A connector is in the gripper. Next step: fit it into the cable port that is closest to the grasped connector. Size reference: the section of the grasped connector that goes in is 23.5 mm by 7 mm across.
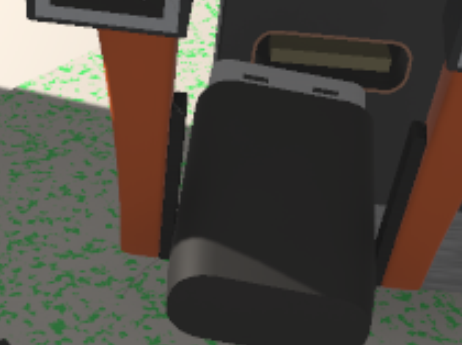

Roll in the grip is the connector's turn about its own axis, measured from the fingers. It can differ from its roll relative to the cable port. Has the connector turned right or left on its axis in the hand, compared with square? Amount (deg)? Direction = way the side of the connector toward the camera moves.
right, 4°

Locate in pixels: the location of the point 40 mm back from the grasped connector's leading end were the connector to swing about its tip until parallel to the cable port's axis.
x=299, y=231

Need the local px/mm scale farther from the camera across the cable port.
6.1

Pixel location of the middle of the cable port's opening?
x=331, y=62

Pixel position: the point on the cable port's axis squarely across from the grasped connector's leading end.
x=335, y=89

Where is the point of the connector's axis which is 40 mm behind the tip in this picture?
x=270, y=278

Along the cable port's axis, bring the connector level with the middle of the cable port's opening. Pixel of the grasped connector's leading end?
x=284, y=62

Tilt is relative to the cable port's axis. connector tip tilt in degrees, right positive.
6

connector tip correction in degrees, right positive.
-6

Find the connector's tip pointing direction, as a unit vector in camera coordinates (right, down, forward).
[0.13, -0.78, 0.61]

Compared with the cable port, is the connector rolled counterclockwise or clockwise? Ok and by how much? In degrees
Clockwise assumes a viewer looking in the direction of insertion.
clockwise, 4°

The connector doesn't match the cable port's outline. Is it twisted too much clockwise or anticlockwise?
clockwise

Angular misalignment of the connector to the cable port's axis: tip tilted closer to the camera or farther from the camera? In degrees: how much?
closer, 10°
